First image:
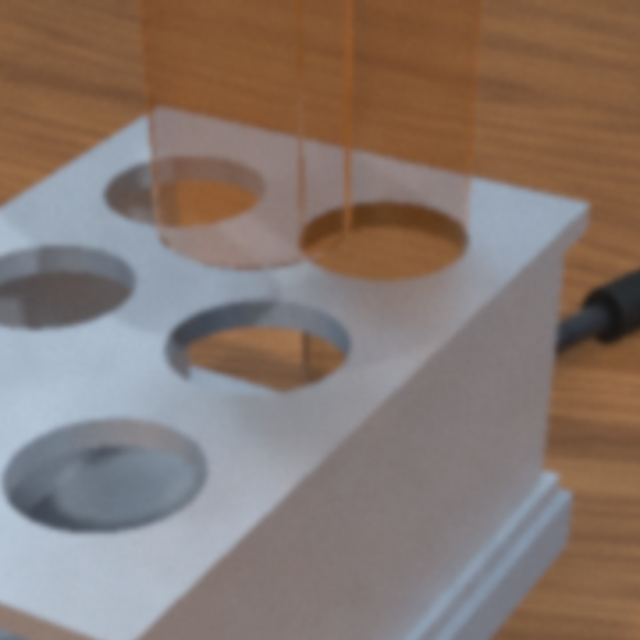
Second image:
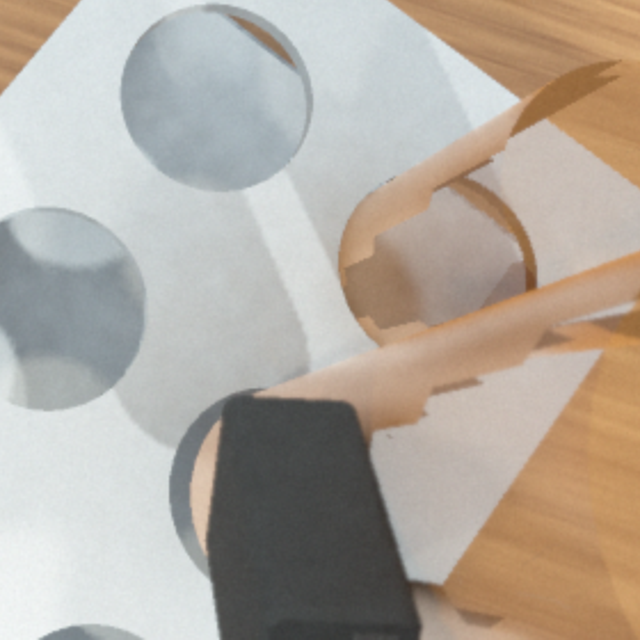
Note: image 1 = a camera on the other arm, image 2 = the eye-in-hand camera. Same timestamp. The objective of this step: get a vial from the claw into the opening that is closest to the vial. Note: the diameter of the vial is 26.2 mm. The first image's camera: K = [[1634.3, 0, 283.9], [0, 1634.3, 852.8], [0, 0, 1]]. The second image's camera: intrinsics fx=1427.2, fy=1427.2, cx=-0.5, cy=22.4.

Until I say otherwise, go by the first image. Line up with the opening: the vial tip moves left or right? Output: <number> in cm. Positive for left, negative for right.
0.0
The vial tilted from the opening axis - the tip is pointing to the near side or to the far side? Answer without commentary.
Near side
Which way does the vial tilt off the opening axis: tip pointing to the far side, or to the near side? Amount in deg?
Near side, 3°
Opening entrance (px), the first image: (257, 345)
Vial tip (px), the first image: (252, 232)
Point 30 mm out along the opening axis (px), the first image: (248, 134)
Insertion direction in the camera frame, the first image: [0.03, 0.69, 0.72]
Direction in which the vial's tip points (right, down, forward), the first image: [0.02, 0.73, 0.69]
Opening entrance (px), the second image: (272, 494)
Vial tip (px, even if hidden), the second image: (300, 500)
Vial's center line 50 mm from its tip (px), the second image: (433, 500)
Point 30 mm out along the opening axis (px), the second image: (326, 506)
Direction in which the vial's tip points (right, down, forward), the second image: [-0.03, 0.32, 0.95]
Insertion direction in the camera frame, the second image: [-0.01, 0.27, 0.96]
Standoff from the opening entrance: 1.7 cm
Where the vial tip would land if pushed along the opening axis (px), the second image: (272, 494)
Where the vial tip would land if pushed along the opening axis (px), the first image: (257, 345)
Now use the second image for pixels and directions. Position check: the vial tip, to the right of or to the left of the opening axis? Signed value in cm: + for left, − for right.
0.0
